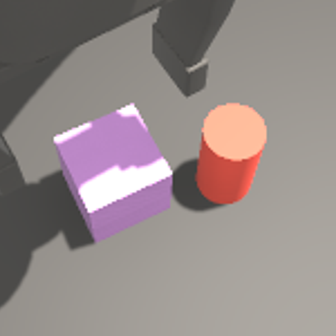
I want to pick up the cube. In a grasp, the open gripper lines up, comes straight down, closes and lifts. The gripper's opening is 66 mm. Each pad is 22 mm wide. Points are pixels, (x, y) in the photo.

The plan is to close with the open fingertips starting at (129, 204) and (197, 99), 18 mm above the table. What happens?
A finger hits the cube on the way in.
